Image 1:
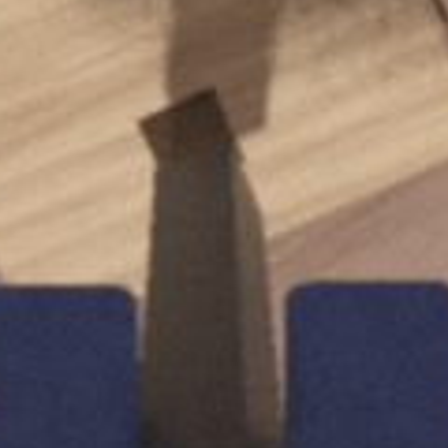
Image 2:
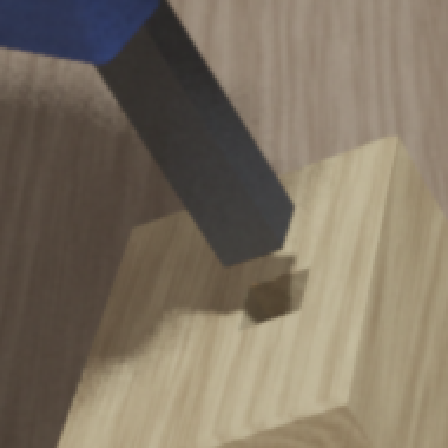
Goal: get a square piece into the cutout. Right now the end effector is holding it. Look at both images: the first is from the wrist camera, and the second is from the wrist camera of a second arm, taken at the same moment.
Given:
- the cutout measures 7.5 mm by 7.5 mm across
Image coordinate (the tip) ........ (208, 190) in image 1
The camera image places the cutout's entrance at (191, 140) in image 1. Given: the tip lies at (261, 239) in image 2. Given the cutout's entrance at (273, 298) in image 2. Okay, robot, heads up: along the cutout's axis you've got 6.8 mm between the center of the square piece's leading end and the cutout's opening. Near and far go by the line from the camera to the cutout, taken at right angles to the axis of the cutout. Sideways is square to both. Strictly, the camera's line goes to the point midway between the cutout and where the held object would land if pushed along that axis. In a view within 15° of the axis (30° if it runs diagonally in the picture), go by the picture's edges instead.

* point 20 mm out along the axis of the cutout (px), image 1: (190, 237)
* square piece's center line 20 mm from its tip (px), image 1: (210, 300)
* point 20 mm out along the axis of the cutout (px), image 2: (181, 153)
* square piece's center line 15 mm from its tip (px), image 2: (192, 129)
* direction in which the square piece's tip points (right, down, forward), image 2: [0.43, 0.80, 0.42]
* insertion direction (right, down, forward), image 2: [0.43, 0.80, 0.42]
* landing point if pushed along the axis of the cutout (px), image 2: (292, 288)
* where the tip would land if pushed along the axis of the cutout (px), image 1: (207, 159)
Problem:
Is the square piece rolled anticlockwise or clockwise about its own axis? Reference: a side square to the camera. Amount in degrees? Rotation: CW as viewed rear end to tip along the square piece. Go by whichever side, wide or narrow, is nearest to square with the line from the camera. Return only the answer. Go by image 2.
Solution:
29° clockwise
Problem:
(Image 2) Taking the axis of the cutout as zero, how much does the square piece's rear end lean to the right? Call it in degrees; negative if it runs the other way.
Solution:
0
